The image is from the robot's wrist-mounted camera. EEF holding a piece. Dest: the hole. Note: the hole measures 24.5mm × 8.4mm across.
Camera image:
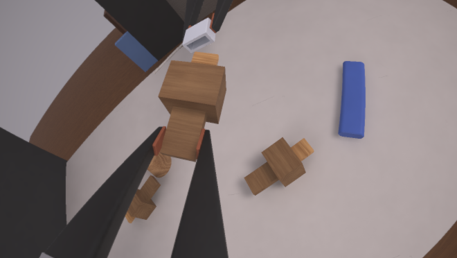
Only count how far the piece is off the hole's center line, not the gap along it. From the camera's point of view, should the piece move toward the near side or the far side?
Toward the far side.
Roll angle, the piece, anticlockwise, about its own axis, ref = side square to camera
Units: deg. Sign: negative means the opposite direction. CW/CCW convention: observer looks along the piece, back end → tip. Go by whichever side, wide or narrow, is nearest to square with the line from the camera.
16
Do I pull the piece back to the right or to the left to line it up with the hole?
left
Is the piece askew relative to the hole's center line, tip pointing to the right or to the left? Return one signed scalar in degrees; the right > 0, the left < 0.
7
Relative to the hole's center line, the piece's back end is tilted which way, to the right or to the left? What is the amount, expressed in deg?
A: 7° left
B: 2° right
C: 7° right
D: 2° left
A
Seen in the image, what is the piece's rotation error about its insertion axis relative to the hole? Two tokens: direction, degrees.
clockwise 33
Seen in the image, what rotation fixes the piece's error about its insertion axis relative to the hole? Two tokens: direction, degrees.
anticlockwise 33
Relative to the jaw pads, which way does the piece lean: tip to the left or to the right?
right
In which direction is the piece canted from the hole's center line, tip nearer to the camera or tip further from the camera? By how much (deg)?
9° nearer
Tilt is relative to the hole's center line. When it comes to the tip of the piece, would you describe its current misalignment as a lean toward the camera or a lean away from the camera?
Toward
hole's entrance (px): [198, 43]
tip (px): [206, 54]
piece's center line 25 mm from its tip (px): [199, 78]
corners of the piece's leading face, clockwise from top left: [195, 51], [218, 54], [218, 57], [196, 55]
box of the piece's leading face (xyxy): [195, 51, 218, 57]
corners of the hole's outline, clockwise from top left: [186, 45], [205, 35], [210, 40], [191, 50]
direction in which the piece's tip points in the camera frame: [0.22, -0.95, 0.23]
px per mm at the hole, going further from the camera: 0.7
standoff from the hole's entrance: 30 mm
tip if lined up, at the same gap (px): [194, 64]
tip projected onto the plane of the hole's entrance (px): [210, 33]
